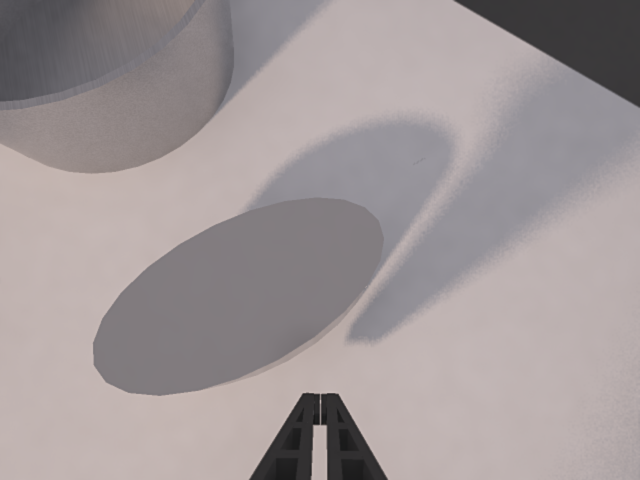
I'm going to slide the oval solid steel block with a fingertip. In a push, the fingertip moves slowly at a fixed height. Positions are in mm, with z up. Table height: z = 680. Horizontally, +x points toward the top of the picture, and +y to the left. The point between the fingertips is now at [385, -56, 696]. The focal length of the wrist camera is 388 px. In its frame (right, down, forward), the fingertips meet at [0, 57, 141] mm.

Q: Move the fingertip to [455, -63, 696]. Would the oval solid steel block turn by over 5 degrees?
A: Yes
